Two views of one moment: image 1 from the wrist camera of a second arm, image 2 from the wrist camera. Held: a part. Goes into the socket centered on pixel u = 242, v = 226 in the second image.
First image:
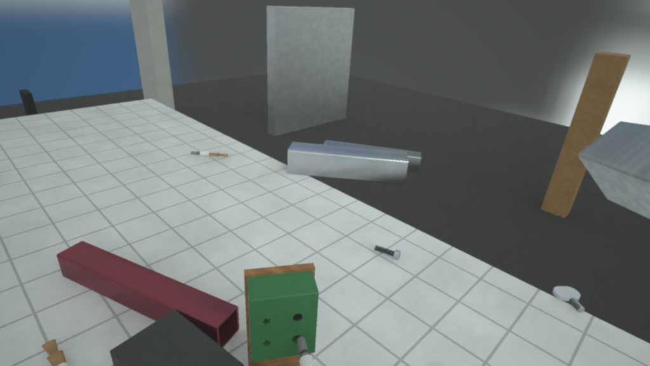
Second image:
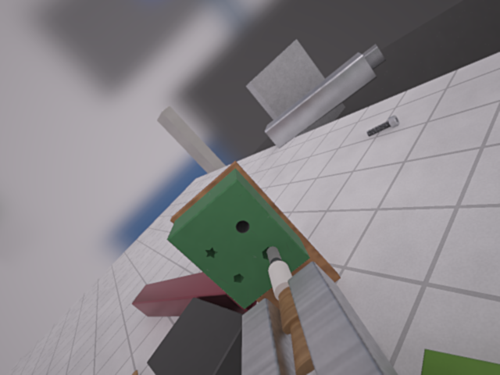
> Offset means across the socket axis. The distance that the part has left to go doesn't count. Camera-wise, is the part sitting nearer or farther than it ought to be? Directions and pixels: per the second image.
farther
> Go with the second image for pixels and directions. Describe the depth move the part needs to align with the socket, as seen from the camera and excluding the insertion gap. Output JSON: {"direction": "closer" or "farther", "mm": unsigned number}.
{"direction": "closer", "mm": 11.0}
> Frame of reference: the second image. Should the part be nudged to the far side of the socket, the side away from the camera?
No
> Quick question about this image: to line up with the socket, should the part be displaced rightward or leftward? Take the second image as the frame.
It should be displaced leftward.
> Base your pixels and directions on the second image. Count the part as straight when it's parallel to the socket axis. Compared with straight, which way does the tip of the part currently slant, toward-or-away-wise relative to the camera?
Away from the camera
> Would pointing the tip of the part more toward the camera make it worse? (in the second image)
No
